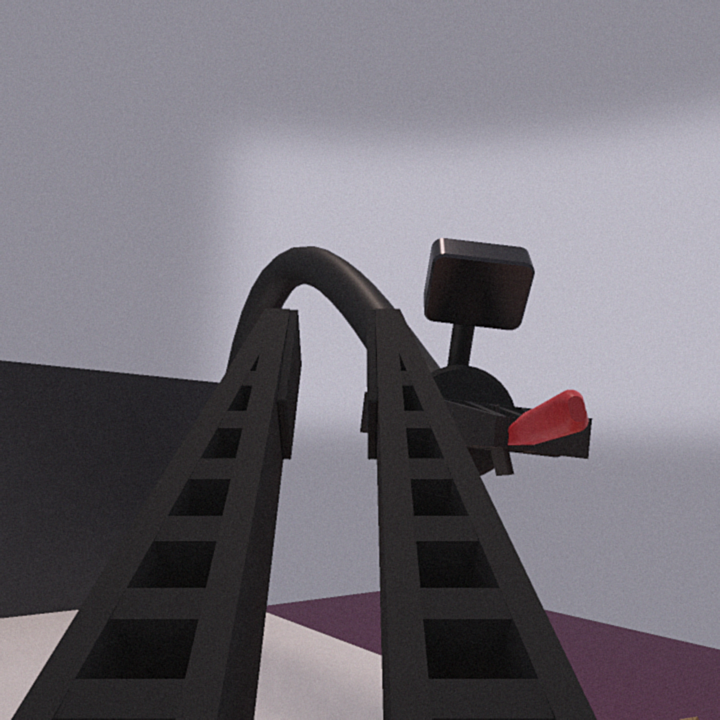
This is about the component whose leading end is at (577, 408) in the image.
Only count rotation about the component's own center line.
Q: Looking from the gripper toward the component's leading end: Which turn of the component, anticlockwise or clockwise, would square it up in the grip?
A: anticlockwise
